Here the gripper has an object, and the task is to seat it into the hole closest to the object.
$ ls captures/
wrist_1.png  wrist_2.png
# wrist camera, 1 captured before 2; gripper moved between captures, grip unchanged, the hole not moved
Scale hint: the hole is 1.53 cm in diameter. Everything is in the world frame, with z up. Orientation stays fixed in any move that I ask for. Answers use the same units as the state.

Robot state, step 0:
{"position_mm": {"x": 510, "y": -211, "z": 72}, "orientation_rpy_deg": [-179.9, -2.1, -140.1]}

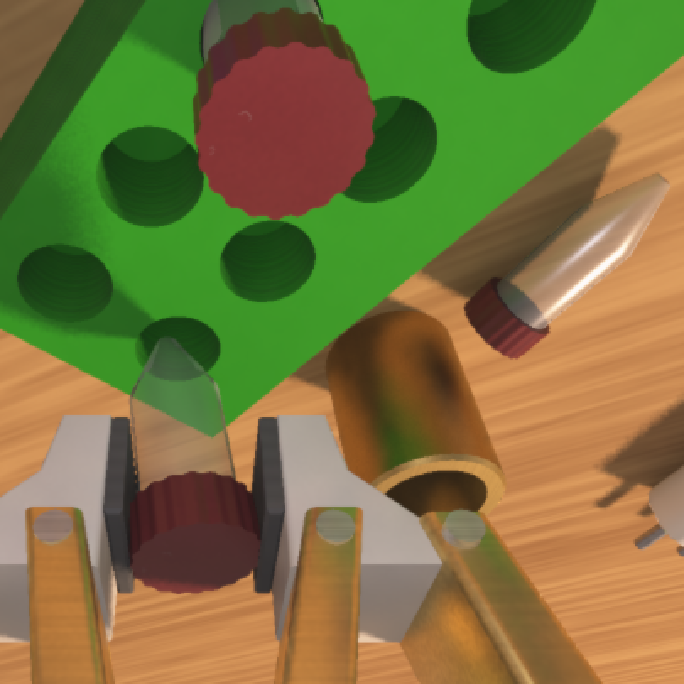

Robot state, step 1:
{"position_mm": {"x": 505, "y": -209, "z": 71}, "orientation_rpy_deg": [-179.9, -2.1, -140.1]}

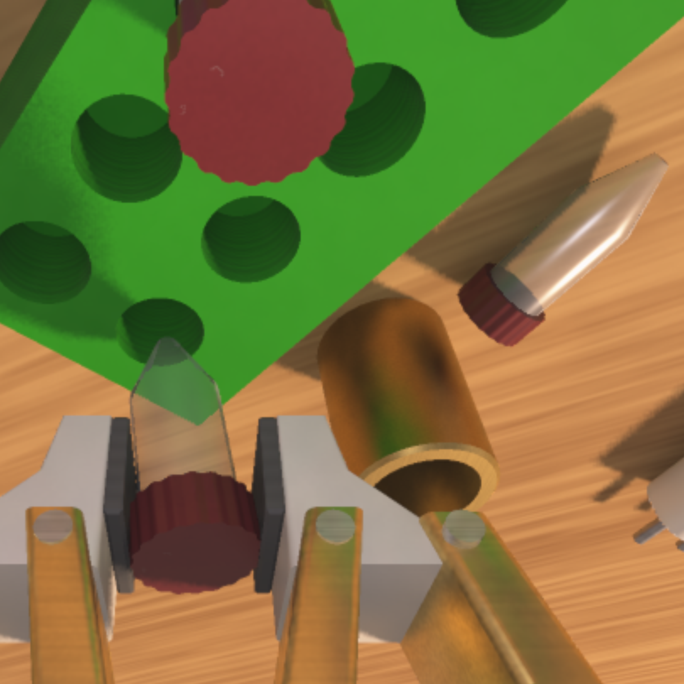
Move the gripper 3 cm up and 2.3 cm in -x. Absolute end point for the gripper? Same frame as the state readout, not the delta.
{"x": 482, "y": -209, "z": 101}
